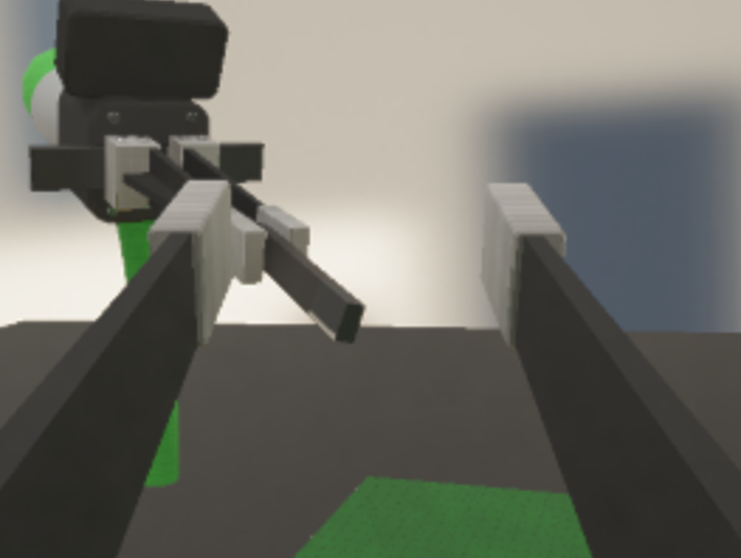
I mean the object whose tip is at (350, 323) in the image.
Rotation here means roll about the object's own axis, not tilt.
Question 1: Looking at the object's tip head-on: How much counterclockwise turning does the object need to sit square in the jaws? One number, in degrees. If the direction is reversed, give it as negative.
+15
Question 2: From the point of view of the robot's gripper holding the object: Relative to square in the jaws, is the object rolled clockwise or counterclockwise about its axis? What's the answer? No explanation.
counterclockwise
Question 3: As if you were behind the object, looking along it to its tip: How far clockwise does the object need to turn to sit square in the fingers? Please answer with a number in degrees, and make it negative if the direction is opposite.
+15
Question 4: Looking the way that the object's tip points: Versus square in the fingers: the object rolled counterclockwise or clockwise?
counterclockwise
